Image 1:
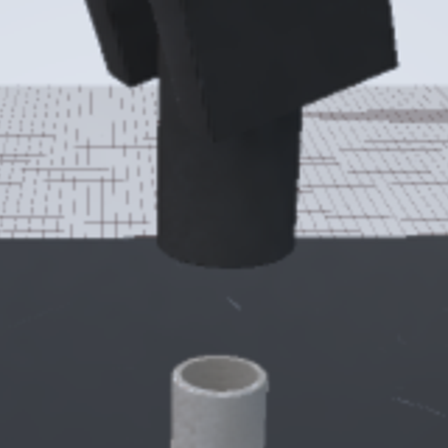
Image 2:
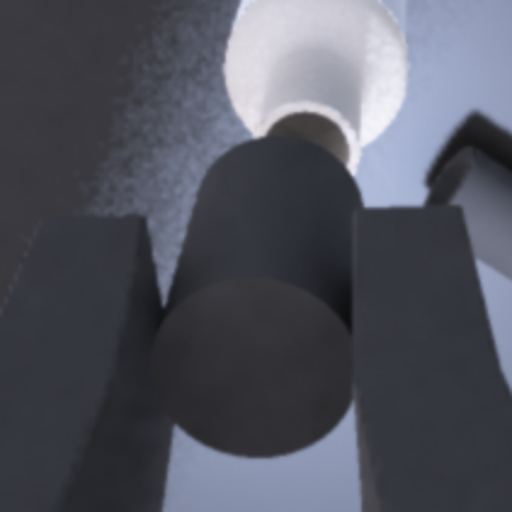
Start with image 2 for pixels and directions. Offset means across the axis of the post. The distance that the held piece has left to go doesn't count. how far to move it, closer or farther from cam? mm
farther, 0.6 mm
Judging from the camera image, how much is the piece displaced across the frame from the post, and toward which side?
1.9 mm toward the left
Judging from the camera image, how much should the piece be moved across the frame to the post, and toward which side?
1.9 mm toward the right
